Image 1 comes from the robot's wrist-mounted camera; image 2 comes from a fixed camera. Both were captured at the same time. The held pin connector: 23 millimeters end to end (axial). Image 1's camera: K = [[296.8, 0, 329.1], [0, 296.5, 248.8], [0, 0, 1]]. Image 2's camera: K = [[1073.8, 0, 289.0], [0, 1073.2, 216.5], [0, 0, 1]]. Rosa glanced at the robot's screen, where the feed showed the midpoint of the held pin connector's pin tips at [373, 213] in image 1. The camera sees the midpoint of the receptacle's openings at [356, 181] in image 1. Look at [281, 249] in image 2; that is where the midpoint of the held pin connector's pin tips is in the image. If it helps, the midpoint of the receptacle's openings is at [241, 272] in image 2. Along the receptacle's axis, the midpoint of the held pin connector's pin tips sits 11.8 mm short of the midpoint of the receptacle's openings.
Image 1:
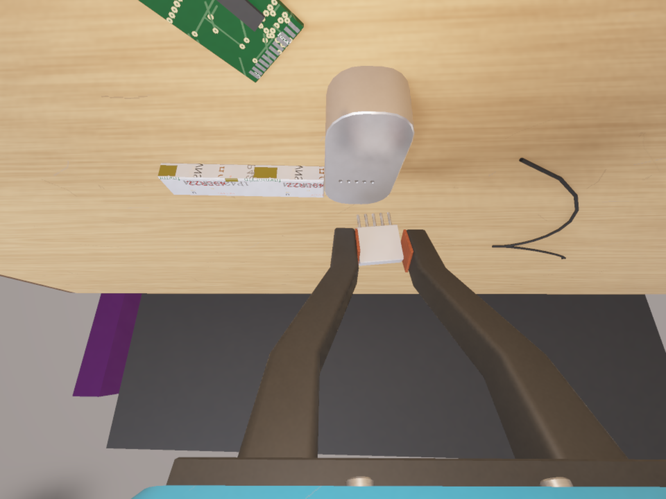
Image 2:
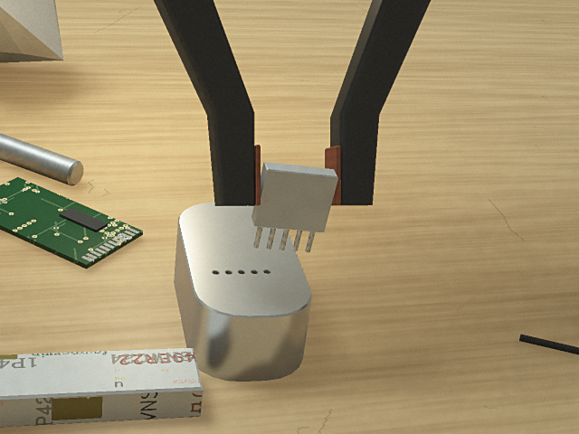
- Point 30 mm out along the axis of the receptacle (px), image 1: [357, 244]
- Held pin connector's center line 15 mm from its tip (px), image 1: [378, 244]
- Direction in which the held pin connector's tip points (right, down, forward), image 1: [-0.10, -0.93, 0.35]
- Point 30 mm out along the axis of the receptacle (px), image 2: [252, 172]
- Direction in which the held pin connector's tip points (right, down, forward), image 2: [-0.21, 0.87, 0.45]
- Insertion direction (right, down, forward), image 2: [-0.11, 0.87, 0.48]
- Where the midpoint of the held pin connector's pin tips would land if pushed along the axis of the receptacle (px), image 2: [277, 287]
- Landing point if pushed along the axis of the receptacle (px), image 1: [372, 191]

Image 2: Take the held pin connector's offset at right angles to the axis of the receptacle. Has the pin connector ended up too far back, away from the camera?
No

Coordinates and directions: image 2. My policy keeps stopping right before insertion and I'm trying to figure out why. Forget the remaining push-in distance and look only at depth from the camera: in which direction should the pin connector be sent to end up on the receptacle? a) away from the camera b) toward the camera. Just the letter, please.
a

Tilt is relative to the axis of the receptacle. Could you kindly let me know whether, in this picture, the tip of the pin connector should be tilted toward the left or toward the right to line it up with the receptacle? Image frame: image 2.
The tip should be tilted toward the right.

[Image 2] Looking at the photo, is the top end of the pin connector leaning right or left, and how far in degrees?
Right, 6°

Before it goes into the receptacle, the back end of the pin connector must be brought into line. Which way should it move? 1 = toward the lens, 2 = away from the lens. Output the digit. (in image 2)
1
